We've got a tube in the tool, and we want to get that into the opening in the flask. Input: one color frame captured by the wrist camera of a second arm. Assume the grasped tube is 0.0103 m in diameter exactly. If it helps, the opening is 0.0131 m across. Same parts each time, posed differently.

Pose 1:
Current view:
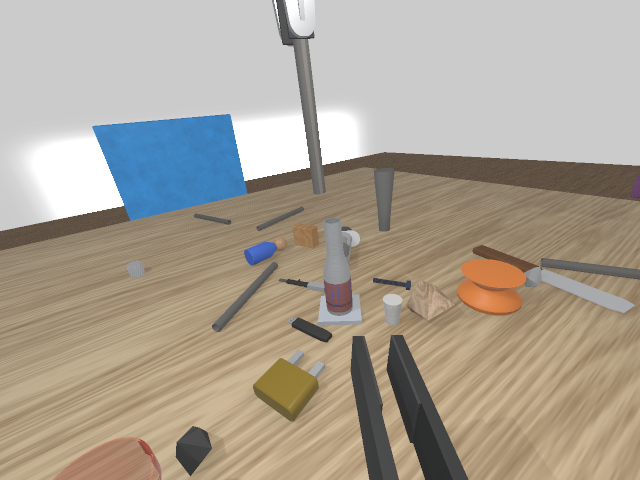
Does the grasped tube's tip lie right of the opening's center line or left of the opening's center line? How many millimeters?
Left, 8.3 mm
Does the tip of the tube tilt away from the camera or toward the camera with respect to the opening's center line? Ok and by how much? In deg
Away, 3 degrees
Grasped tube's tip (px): (319, 192)

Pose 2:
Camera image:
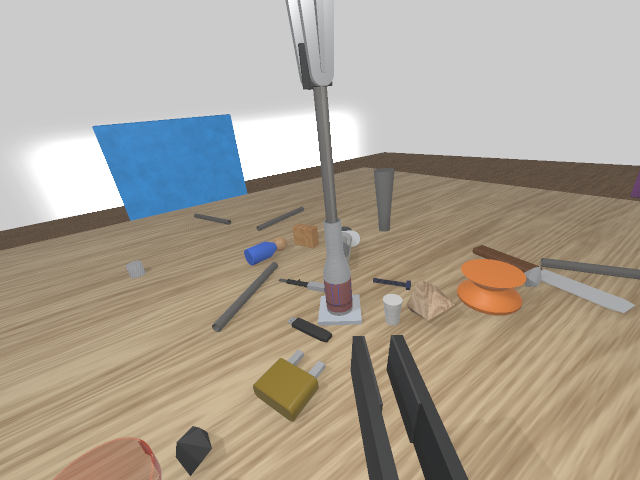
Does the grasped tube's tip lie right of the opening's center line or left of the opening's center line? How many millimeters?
Left, 0.2 mm
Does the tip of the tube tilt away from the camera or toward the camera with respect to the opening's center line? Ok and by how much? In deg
0 degrees
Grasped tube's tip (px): (331, 220)

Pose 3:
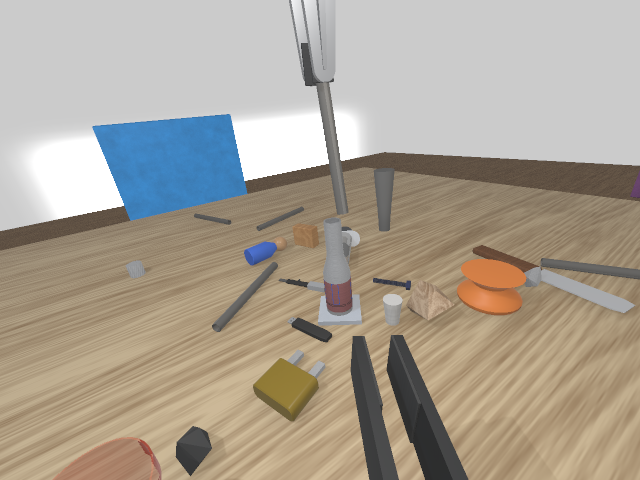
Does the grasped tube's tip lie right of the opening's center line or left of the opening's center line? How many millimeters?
Right, 10.1 mm
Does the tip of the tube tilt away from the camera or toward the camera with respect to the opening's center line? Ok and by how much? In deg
Toward, 9 degrees
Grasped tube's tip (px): (342, 213)

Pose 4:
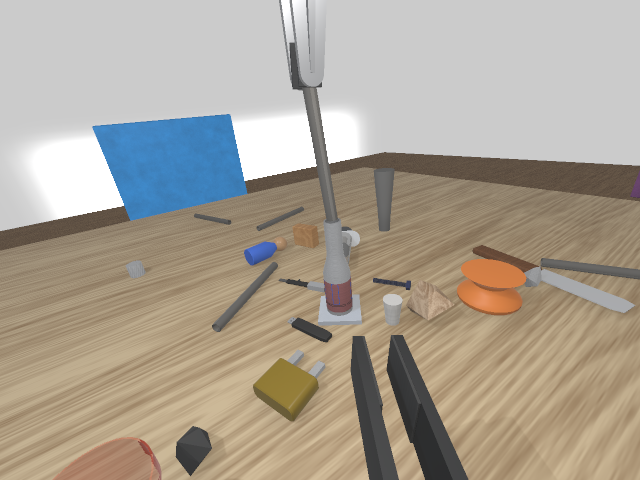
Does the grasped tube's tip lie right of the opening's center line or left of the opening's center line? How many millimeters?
Right, 0.2 mm
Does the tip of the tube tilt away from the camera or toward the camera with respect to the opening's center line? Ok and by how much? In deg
Away, 3 degrees
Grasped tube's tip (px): (332, 218)

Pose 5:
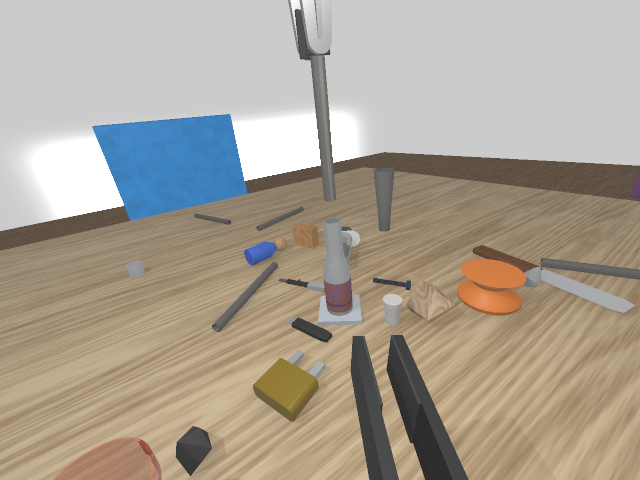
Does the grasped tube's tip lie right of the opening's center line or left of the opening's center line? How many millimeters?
0.0 mm
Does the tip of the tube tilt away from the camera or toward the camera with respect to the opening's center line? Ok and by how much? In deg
0 degrees
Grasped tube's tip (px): (330, 199)

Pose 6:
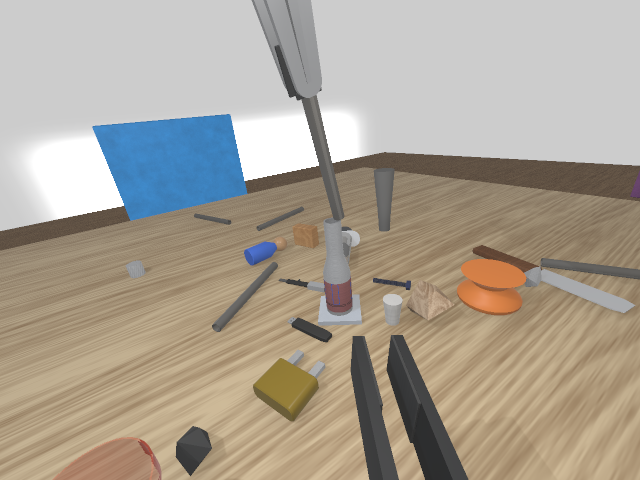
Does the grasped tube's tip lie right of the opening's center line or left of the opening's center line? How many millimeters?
Right, 6.4 mm
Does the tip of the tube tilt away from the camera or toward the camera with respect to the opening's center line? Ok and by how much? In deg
Away, 19 degrees
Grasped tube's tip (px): (338, 216)

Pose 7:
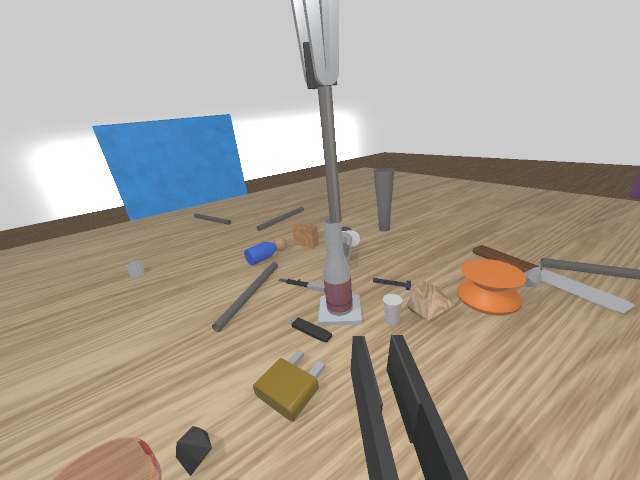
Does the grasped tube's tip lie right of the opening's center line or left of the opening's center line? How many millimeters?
Right, 3.3 mm
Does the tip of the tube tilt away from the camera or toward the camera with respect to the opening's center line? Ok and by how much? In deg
0 degrees
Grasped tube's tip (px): (335, 221)

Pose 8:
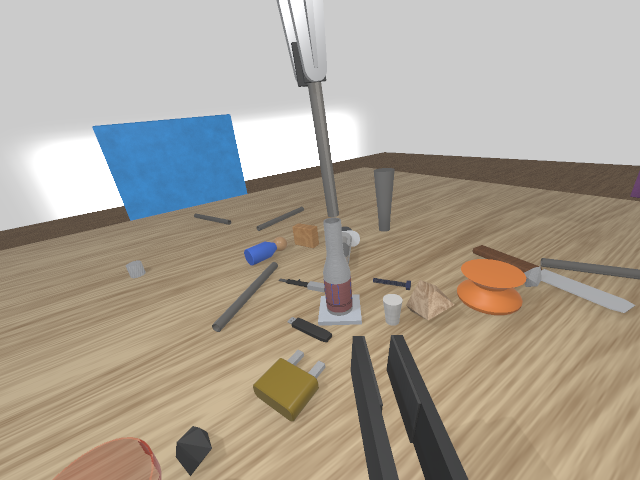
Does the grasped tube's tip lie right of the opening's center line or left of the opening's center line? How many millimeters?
Right, 1.7 mm
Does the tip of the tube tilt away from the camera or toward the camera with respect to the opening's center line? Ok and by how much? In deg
Toward, 2 degrees
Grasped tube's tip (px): (333, 215)
